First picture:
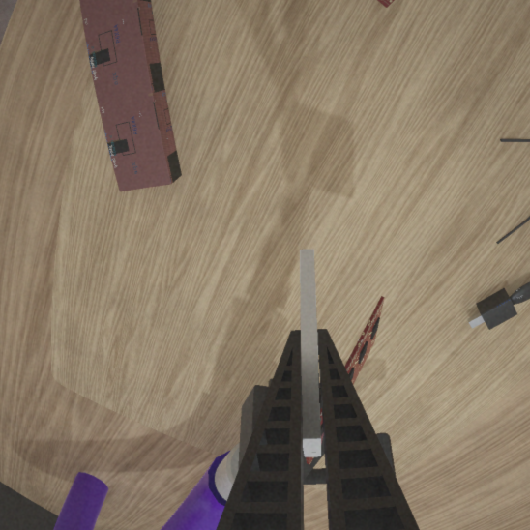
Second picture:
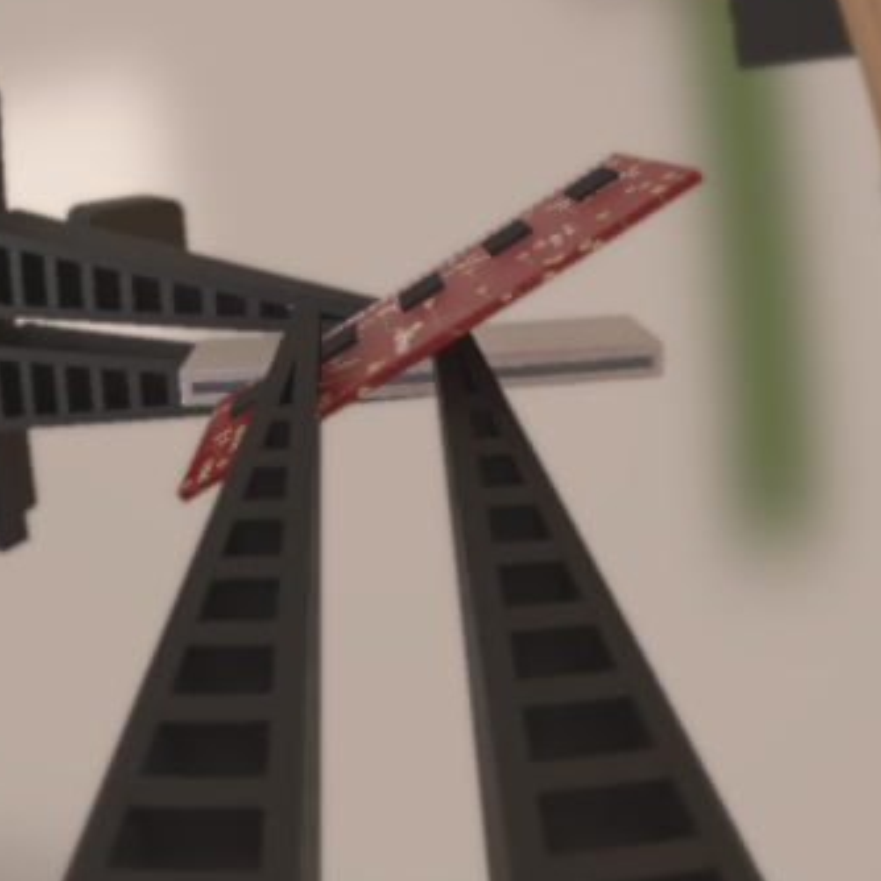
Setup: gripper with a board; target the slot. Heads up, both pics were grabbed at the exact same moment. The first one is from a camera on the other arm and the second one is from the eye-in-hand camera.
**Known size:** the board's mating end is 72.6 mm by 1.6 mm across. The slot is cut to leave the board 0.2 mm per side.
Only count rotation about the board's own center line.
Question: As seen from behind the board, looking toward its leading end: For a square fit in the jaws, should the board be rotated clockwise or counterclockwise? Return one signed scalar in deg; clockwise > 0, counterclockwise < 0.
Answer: 29
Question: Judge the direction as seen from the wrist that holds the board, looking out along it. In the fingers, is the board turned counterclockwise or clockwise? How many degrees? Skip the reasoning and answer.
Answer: counterclockwise, 29°
